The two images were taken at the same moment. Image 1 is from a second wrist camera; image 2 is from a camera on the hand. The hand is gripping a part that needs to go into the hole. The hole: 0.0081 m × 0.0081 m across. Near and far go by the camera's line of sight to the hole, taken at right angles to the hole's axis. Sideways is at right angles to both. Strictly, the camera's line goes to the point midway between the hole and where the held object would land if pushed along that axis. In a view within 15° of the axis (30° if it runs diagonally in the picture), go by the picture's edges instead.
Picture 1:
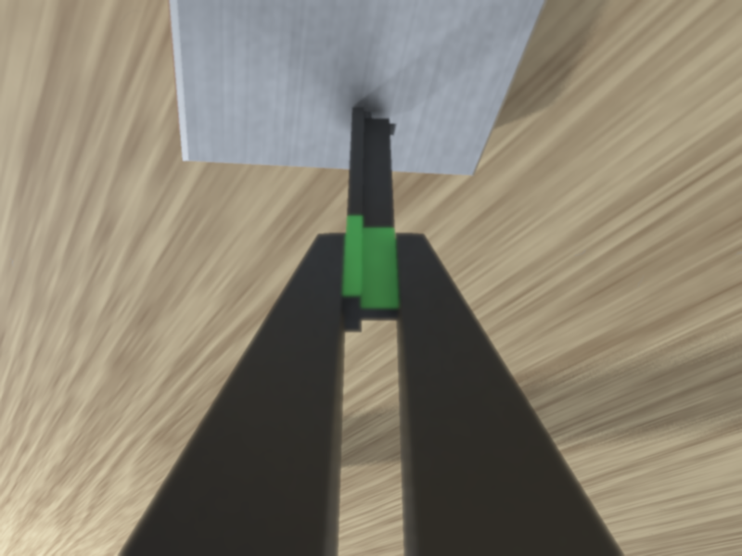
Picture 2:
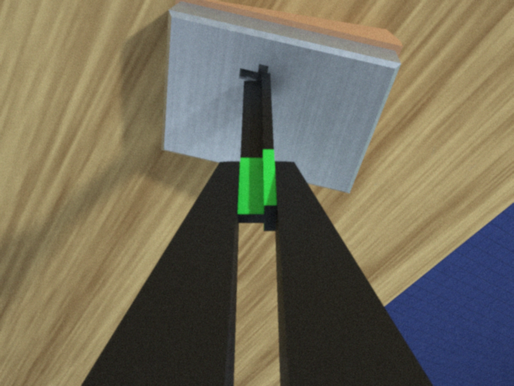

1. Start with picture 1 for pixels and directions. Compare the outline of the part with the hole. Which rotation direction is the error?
Counterclockwise

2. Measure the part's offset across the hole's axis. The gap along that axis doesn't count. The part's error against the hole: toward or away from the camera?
Toward

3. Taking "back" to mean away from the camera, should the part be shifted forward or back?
back

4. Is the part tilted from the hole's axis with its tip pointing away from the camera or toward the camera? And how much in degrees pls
Away, 9.7 degrees

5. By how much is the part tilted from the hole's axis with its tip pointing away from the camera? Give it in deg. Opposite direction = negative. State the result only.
9.7

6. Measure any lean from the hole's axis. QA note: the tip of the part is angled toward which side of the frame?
Right

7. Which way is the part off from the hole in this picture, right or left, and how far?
Left, 1 mm

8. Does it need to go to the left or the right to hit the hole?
right
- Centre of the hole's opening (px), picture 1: (377, 128)
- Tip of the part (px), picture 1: (371, 124)
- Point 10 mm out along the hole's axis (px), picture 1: (384, 159)
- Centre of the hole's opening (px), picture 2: (252, 76)
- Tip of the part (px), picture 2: (256, 85)
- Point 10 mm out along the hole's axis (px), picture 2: (247, 88)
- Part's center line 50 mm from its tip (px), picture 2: (256, 205)
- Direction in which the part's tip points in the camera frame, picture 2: [0.00, -0.69, 0.72]
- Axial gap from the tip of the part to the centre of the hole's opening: 0.1 cm
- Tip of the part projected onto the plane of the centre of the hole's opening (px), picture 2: (257, 83)
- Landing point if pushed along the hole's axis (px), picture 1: (370, 120)

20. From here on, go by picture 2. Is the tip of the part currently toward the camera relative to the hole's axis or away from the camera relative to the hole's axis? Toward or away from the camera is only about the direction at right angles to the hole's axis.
Away

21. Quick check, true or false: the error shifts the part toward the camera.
False

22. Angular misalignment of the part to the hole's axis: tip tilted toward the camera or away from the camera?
Toward

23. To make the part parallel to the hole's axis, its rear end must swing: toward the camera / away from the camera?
Toward
